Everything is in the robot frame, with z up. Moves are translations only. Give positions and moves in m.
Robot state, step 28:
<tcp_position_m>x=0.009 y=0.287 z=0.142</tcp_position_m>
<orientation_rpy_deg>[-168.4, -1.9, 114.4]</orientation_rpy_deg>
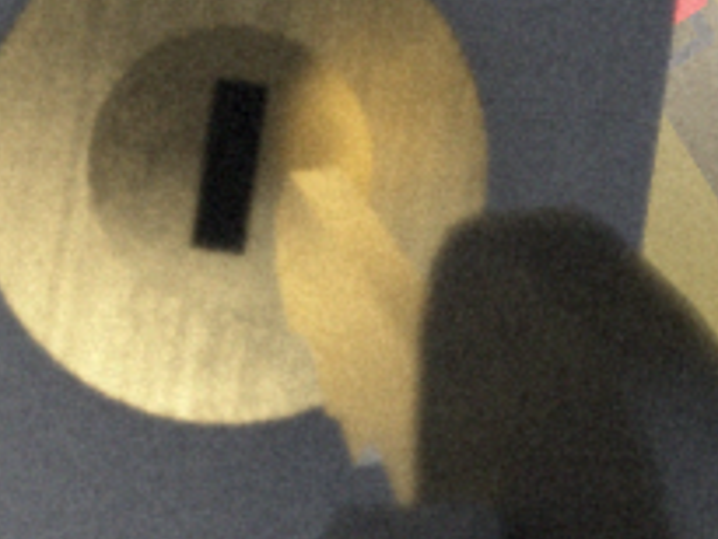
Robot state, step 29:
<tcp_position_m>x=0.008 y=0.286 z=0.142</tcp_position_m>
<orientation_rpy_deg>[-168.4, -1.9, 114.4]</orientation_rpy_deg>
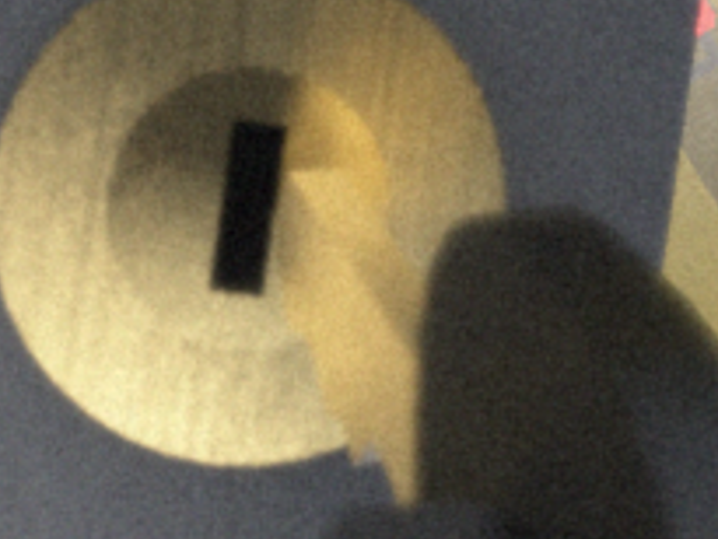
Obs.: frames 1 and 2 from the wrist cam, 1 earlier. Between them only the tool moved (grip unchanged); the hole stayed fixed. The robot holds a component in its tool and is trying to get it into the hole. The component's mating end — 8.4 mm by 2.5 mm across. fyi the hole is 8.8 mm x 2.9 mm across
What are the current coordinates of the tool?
x=0.008 y=0.286 z=0.142

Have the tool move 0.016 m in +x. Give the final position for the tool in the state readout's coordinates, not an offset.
x=0.024 y=0.286 z=0.142

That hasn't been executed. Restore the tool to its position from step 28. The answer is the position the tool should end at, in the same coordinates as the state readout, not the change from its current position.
x=0.009 y=0.287 z=0.142
